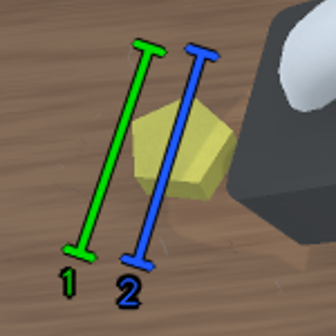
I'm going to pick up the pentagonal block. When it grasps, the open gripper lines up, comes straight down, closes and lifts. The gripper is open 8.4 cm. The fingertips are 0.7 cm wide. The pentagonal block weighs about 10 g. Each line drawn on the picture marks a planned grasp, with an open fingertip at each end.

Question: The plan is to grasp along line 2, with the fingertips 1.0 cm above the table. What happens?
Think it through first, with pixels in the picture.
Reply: Open fingertips: (137, 262) and (202, 52)
Way in: clear.
The fingers overlap it by 0.4 cm from their tips.
Width at the pads: 3.3 cm
Once gripped, the pads press on it head-on.
Weight: about 10 g
Center of mass: (183, 150), 0.3 cm horizontally from the middle of where it's gripped
The pads can hold that.
Answer: It's held firmly, and lifts cleanly.
